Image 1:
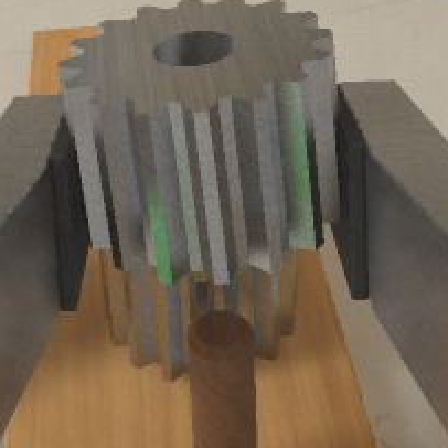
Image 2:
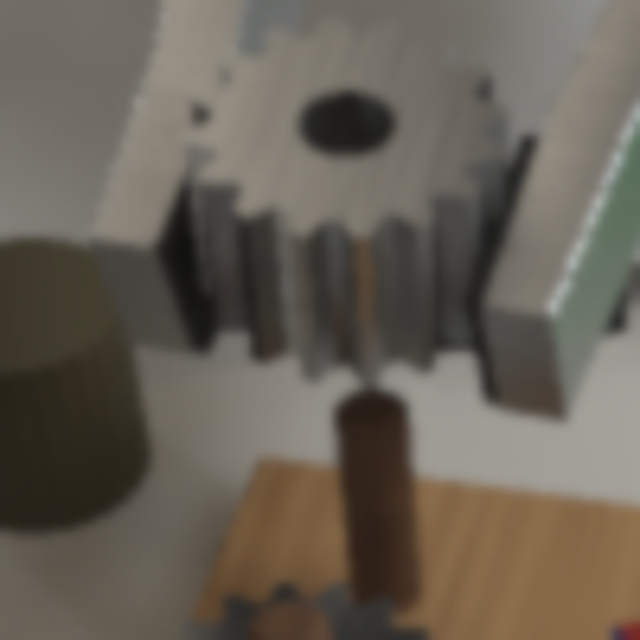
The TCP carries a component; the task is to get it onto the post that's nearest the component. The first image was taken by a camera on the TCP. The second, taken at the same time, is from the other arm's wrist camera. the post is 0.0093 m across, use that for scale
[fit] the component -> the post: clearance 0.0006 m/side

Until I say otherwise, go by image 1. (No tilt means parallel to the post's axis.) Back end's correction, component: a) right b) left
a
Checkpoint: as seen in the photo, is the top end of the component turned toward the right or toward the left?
left
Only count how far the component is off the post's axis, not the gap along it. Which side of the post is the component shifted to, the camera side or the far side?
The far side, 1.2 mm.
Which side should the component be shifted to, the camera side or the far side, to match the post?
The camera side, 1.2 mm.
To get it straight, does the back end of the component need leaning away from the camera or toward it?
Toward the camera
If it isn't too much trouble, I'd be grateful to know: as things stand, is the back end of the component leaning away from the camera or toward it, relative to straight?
Away
